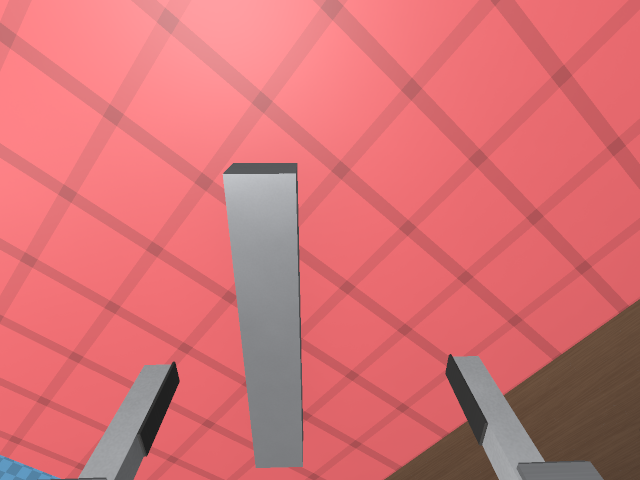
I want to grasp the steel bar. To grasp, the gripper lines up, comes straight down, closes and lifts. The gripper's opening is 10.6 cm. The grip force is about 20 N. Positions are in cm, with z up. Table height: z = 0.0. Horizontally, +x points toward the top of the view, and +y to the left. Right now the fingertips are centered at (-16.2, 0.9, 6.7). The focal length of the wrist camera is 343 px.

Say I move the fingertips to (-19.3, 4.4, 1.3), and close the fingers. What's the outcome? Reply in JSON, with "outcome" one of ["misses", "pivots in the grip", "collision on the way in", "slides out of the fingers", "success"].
{"outcome": "success"}

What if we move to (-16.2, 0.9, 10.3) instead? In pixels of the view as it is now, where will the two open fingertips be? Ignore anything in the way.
(135, 463) and (490, 451)
